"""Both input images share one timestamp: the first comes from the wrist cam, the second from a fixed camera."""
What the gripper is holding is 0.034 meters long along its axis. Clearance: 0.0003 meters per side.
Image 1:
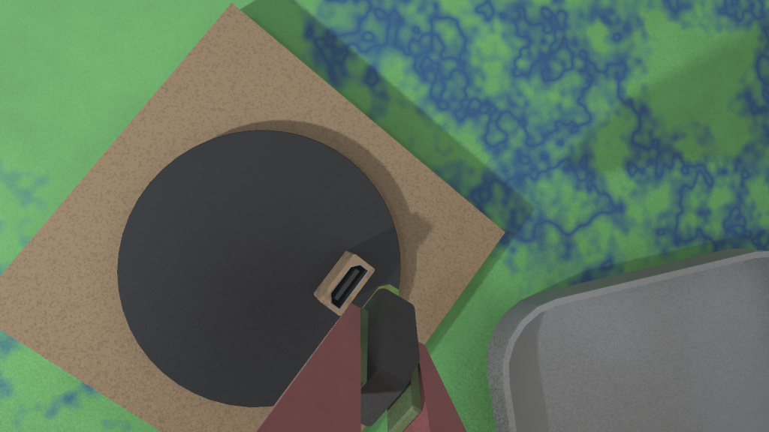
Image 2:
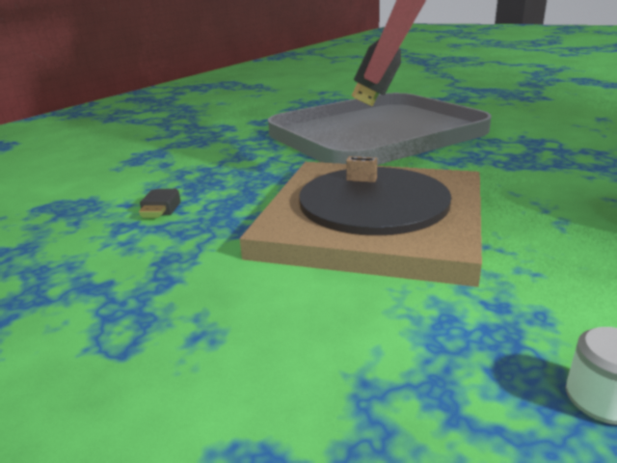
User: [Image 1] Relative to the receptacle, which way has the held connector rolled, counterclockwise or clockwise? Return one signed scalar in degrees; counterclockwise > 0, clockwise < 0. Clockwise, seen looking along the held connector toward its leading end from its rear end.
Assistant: +7
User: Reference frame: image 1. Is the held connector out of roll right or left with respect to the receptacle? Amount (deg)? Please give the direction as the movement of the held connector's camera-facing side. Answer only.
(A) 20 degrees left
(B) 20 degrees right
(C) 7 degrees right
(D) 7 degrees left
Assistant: D
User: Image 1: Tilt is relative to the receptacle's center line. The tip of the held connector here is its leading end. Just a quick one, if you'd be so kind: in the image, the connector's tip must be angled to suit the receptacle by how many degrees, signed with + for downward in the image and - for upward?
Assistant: +23°
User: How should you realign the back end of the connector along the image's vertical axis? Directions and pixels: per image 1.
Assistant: Tilt it up
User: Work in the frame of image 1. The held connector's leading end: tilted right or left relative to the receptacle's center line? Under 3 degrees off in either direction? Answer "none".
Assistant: right
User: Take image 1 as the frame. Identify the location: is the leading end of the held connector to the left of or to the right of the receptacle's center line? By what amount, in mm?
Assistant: 0.0 mm
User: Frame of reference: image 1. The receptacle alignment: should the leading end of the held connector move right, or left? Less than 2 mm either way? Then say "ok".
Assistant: ok
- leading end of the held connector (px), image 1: (374, 304)
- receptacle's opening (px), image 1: (347, 284)
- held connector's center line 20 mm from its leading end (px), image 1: (374, 354)
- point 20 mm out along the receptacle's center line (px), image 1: (361, 294)
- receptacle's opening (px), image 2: (361, 159)
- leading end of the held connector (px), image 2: (362, 100)
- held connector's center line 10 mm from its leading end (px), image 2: (369, 85)
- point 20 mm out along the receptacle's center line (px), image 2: (362, 127)
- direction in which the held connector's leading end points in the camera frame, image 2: [-0.40, 0.78, 0.47]
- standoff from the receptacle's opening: 35.9 mm
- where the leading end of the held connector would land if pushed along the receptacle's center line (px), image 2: (361, 159)
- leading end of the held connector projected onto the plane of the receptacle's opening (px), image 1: (347, 284)
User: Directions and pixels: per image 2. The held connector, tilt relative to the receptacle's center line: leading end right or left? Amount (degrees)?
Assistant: 26 degrees left
